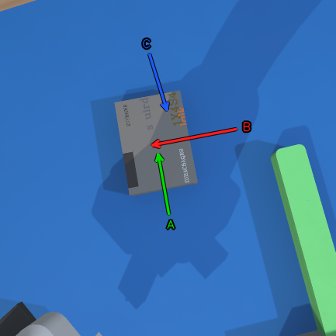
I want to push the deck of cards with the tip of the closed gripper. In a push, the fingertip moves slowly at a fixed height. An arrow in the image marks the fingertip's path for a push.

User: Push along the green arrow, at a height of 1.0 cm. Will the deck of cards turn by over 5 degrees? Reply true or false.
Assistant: false
